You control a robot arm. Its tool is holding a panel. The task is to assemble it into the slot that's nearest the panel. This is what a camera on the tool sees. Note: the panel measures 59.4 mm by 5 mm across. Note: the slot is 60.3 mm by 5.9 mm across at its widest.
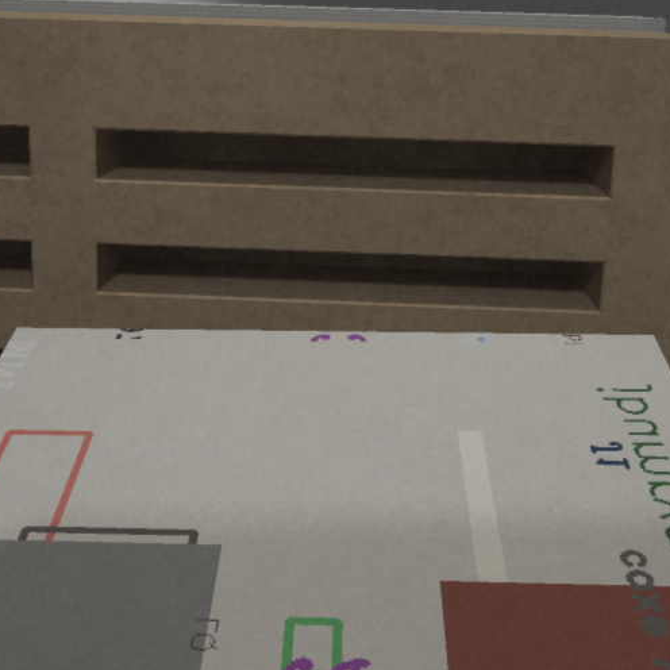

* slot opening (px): [347, 278]
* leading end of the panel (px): [330, 352]
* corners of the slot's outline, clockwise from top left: [96, 244], [604, 263], [600, 311], [96, 292]
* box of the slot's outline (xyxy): [96, 244, 604, 311]
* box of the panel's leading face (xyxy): [17, 326, 652, 378]
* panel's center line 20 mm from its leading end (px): [323, 499]
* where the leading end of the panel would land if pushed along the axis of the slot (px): [333, 278]
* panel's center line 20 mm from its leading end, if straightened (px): [327, 445]
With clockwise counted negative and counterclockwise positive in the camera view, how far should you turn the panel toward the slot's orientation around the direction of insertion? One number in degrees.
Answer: -2°
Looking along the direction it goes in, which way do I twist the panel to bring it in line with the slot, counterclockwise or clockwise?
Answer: Twist it 2° clockwise.
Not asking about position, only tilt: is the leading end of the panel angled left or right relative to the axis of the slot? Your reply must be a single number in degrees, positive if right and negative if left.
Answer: 1
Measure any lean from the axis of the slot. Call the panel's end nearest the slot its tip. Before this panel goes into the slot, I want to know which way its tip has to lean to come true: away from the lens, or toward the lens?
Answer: Away from the lens
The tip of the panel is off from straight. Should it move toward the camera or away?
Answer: away
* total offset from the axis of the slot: 2 mm
